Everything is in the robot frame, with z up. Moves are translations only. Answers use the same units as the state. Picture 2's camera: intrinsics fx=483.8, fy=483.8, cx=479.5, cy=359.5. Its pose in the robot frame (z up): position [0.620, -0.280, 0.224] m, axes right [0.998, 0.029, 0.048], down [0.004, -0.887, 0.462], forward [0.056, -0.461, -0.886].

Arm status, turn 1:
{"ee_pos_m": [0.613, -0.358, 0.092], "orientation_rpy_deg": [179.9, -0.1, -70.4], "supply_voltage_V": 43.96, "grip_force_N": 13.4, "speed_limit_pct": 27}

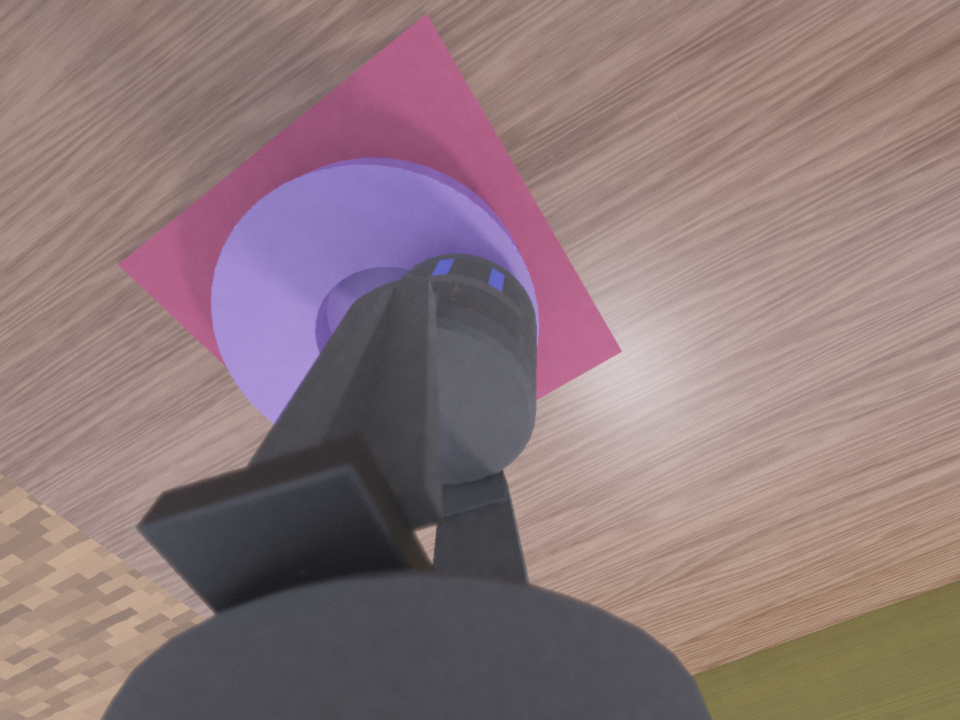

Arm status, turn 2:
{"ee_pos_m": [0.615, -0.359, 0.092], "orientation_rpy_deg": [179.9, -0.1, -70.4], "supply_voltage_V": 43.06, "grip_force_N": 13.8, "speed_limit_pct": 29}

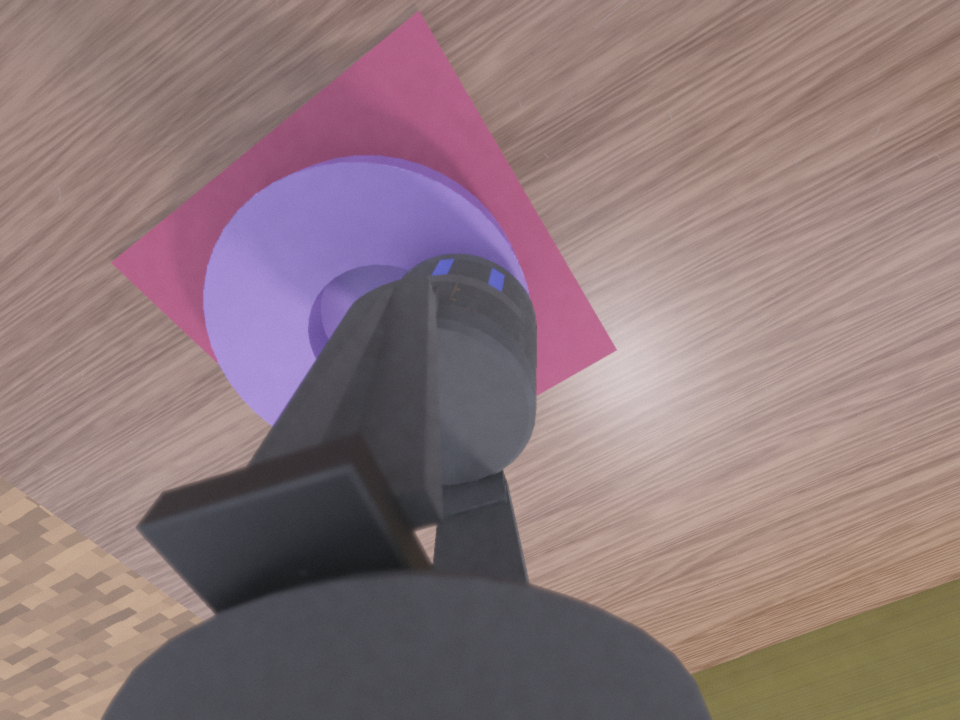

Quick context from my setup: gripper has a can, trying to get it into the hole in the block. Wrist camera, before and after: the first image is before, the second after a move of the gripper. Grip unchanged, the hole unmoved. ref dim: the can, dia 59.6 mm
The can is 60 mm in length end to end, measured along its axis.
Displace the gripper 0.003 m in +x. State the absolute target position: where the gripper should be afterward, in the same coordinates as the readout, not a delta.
[0.618, -0.359, 0.092]
